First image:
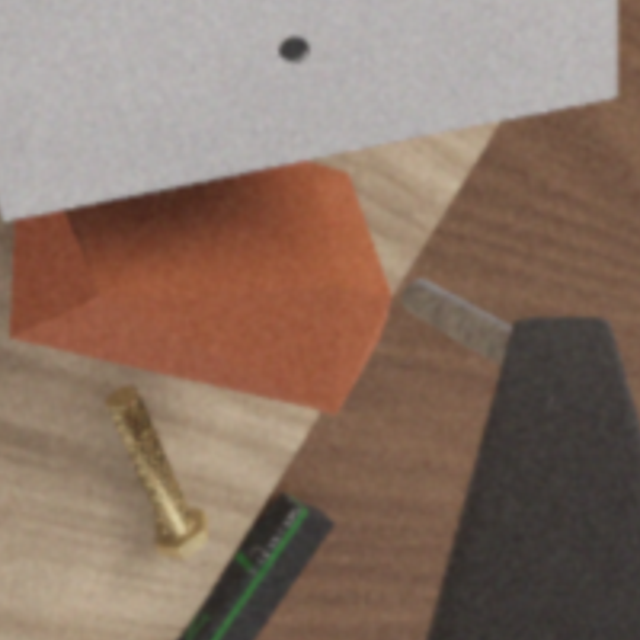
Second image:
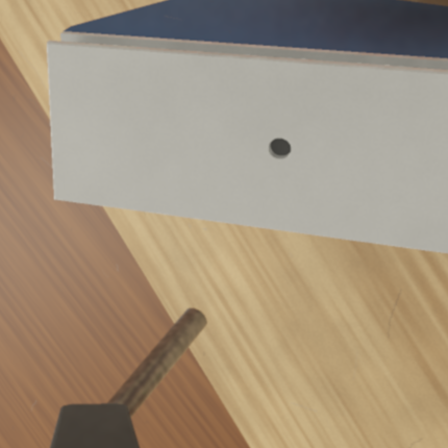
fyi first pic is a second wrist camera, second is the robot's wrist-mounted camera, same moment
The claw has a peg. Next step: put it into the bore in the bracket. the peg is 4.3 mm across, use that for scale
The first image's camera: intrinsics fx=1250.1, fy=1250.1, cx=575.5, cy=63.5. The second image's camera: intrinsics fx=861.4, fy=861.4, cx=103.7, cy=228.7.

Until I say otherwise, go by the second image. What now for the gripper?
Tilt the peg's tail end 11 degrees right and 17 degrees to the near side, pivoting on its leading end. Move the peg 1 mm to the near side. Then slide it straight in.
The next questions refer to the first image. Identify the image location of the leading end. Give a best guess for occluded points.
(415, 295)
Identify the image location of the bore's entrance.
(294, 50)
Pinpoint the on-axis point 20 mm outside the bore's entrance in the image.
(317, 98)
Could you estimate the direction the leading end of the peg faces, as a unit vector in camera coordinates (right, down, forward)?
[-0.60, -0.14, 0.79]
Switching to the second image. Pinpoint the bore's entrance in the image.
(279, 148)
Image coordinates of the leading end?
(197, 315)
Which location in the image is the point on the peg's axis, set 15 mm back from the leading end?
(149, 373)
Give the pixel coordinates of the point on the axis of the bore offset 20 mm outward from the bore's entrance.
(264, 179)
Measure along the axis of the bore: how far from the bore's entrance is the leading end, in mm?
79 mm
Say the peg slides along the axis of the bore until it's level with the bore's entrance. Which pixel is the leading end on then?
(278, 151)
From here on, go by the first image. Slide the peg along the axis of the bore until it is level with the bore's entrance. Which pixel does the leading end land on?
(295, 46)
